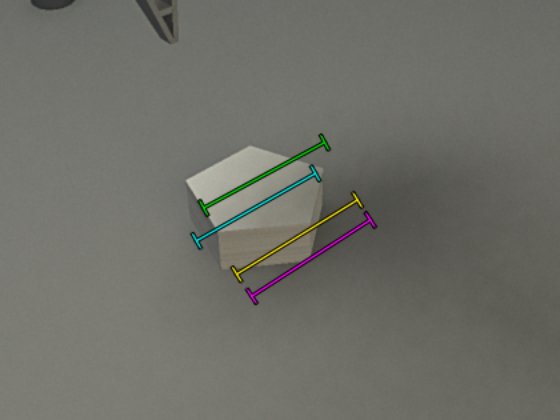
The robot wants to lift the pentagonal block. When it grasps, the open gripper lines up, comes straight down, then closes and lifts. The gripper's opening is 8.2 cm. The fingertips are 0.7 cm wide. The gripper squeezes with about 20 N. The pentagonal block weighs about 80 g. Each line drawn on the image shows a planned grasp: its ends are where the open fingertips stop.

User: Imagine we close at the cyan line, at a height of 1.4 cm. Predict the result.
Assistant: It's held firmly, and lifts cleanly.
